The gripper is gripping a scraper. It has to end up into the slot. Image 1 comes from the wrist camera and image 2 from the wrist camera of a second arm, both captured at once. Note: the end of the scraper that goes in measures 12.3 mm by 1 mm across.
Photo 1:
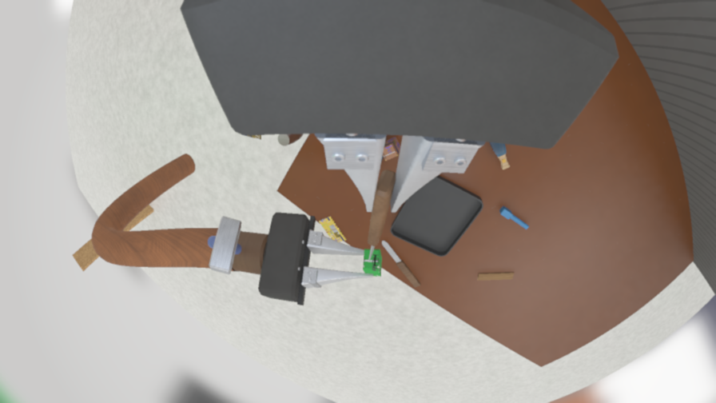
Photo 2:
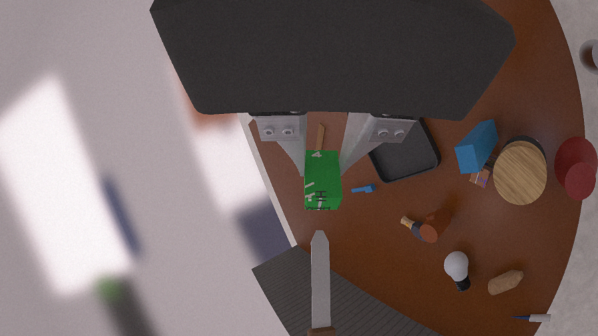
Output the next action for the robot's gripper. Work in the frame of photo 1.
Tilt the scraper's back end 8° left and 3° farther from the camera, pivoting on its tip. Twist it 17° counterclockwise, as seen from its back end. Shift the scraper 3.5 mm right. Then guide it straight in.
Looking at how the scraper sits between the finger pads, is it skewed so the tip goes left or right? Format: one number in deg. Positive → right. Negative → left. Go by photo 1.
0
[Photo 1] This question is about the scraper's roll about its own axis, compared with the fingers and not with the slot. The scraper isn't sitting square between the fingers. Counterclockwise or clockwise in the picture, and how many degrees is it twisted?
Clockwise, 21°
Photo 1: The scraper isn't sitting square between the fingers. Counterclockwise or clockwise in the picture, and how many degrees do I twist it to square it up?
Counterclockwise, 21°
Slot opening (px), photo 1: (374, 260)
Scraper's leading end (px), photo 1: (370, 257)
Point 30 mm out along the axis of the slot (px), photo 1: (372, 252)
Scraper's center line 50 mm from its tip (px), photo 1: (373, 242)
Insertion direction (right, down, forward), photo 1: [0.13, 0.47, 0.87]
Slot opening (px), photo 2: (320, 208)
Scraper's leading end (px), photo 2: (319, 230)
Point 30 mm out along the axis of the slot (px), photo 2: (322, 249)
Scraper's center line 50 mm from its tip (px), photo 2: (321, 305)
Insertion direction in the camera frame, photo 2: [0.00, -0.83, 0.56]
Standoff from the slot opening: 17.3 mm
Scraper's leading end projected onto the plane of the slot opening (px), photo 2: (318, 206)
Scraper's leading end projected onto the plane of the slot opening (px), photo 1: (372, 261)
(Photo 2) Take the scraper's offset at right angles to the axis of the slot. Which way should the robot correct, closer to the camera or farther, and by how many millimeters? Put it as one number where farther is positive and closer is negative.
+3.3 mm
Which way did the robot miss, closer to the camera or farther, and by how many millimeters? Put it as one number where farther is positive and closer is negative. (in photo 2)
-3.3 mm
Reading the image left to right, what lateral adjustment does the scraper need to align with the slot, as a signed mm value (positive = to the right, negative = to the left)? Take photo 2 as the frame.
+1.3 mm
